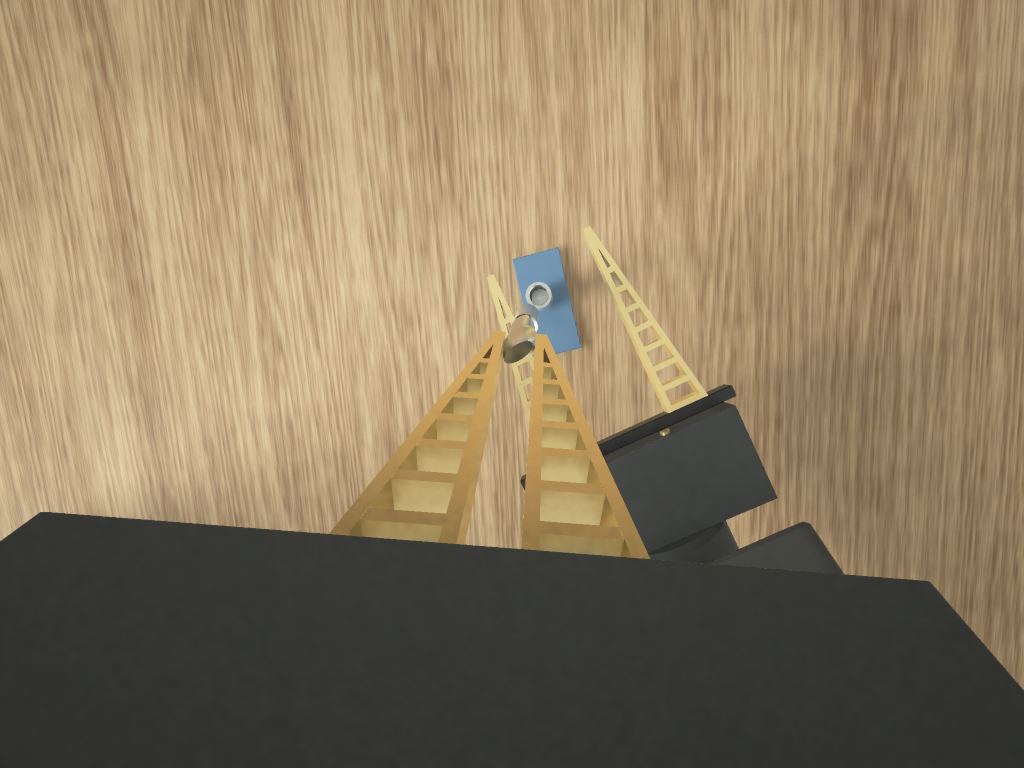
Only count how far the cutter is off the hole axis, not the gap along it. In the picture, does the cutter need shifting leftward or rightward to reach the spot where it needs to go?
It needs shifting rightward.
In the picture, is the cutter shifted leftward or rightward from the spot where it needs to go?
It's shifted leftward.
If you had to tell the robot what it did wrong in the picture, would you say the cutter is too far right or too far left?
I'd say it's too far left.
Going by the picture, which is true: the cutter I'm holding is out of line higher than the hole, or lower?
lower
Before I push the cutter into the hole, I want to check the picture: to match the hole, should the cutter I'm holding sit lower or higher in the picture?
higher
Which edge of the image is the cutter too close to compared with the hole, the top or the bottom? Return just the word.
bottom
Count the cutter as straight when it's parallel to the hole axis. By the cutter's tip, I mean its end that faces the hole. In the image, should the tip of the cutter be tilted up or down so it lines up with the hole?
down
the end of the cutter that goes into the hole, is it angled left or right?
left
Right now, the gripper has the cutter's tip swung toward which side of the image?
Left
